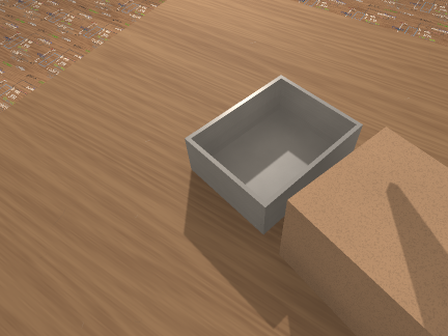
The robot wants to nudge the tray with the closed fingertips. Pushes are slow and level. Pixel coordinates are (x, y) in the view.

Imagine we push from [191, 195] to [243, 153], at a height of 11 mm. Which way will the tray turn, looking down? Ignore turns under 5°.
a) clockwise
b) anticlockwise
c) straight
a
